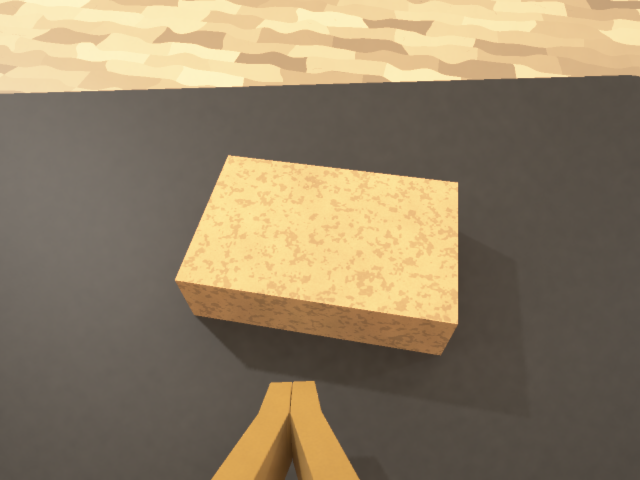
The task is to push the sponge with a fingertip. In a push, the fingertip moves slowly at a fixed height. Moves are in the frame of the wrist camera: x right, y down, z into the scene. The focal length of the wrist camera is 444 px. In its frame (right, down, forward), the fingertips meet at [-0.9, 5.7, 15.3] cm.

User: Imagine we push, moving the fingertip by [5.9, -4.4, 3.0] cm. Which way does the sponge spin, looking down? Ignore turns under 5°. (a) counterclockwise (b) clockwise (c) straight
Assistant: a
